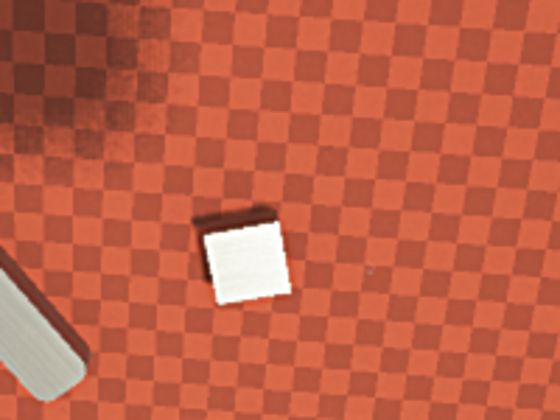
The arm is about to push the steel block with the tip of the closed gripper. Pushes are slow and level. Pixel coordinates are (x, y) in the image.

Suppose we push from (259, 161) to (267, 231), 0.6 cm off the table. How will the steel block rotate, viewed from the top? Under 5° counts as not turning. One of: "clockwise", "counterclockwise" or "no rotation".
clockwise
